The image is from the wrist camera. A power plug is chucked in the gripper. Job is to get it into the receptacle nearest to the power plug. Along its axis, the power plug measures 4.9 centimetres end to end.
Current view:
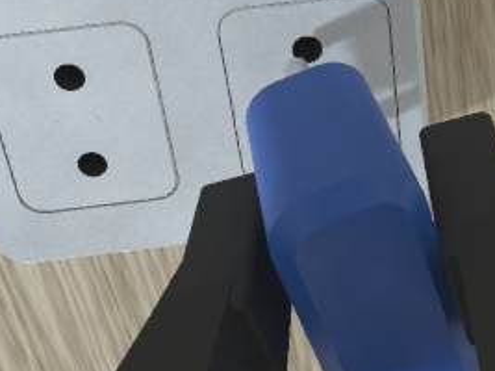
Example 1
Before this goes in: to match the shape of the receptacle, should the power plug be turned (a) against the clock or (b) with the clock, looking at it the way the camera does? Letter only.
b

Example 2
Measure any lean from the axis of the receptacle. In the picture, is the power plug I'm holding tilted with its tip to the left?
Yes
